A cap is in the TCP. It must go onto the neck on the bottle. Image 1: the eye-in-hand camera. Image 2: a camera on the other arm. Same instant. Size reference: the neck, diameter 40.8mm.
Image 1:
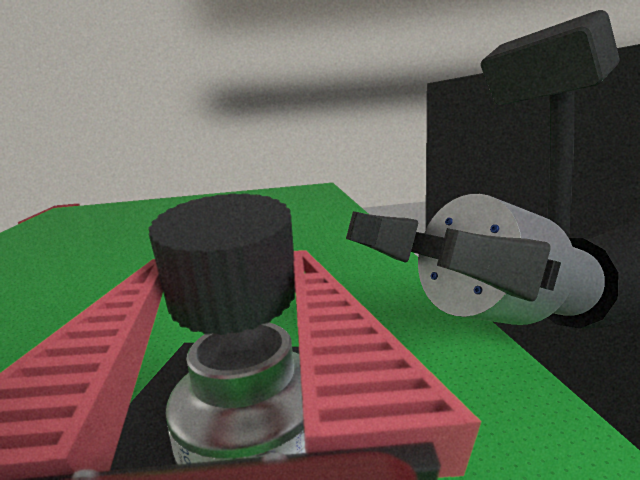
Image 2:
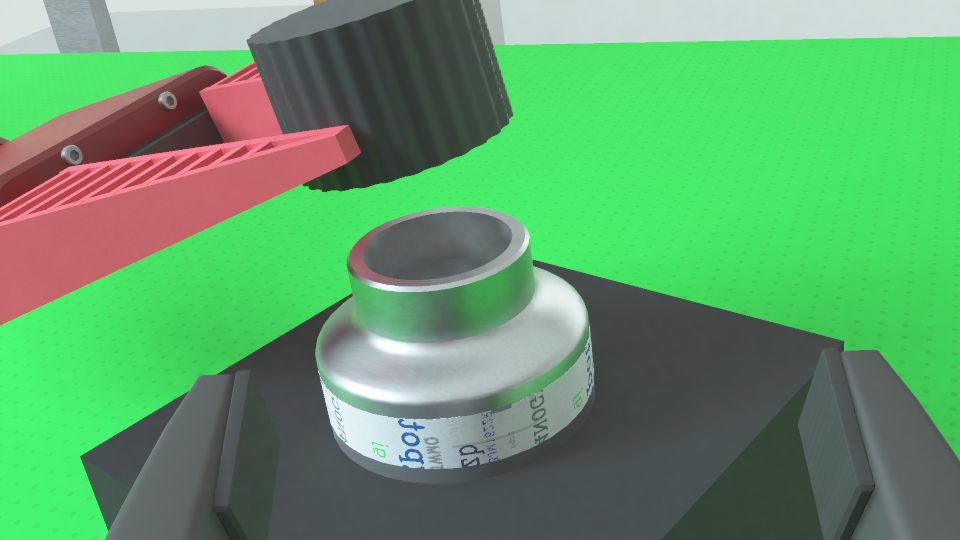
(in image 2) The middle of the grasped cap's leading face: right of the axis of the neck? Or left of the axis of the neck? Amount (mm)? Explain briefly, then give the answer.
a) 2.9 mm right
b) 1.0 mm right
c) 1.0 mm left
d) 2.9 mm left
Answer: Lower end at (406, 144), neck at (437, 243)
Gap along the axis ≈ 23.6 mm
Pushed straight on, it lands at (423, 244)
Its miss has a component of 13.2 px left
Scale that way ≈ 4.54 px/mm
Offset = 13.2 / 4.54 = 2.9 mm
So: d
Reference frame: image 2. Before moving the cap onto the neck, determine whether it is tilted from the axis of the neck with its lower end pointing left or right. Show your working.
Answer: Lower end at (406, 144)
30 mm back along its center line: (359, 5)
If it were straight, that would be at (382, 2)
The difference has a component of 23.4 px left
At about 5.04 px/mm, that's 23.4 / 5.04 = 4.6 mm
Its tail end leans asin(4.6 / 30) = 9° that way, so its lower end points right
So: right
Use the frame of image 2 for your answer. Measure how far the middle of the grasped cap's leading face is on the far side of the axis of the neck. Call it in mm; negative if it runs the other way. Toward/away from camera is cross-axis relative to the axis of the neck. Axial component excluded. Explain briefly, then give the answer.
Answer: Image 2: lower end at (406, 144), neck at (437, 243)
Image 1: lower end at (233, 293), neck at (239, 345)
Let g be the gap along the axis, d the offset away from image 2's camera, and s the offset to the right in image 2
s ≈ -2.9 mm
In image 2 it looks 21.7 mm out along the axis: 0.91 g + 0.42 d = 21.7
In image 1 it looks 0.4 mm across the axis (right is positive): -0.92 d - 0.39 s = 0.4
Solving: g = 23.5 mm, d = 0.8 mm
So: 0.8
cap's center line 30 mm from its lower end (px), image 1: (221, 219)
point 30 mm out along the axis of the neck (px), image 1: (229, 274)
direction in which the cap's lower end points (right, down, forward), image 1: [0.04, 0.89, 0.46]
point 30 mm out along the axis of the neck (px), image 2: (415, 114)
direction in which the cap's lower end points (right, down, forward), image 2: [0.29, 0.88, 0.38]
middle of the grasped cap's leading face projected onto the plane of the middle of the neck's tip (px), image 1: (241, 348)
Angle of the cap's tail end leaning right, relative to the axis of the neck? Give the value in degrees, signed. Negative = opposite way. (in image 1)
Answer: -1
